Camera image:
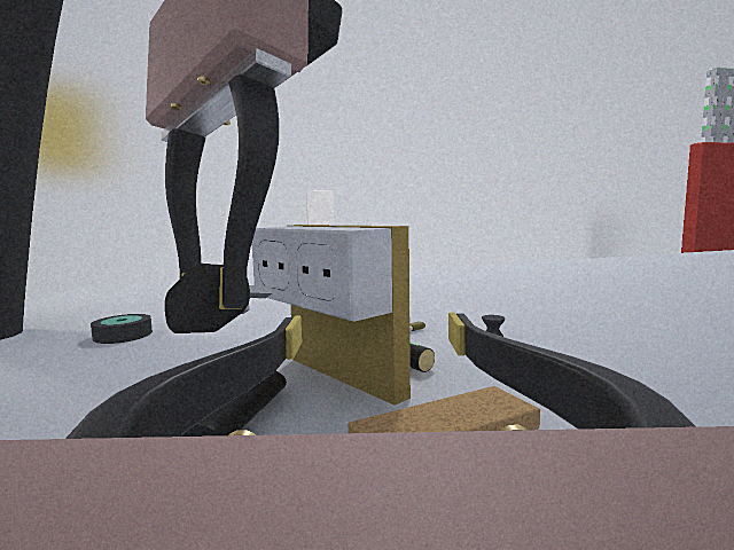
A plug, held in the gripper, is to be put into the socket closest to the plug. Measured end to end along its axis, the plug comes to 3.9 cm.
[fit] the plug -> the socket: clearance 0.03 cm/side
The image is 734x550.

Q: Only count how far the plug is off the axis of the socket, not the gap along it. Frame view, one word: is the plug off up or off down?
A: down

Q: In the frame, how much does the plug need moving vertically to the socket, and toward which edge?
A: 11.3 mm, toward the top edge

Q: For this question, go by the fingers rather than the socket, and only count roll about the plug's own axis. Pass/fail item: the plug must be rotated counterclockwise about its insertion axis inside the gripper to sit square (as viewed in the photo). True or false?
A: False

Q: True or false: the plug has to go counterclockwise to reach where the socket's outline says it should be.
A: False.

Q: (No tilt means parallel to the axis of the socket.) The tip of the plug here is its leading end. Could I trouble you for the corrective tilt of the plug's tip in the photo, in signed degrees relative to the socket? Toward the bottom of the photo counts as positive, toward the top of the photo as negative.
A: -10°

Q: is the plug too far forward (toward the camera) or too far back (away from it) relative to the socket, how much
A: too far forward, 8.5 mm

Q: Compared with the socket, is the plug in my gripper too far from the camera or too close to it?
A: It's too close to the camera.

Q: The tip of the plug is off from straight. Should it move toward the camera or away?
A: toward
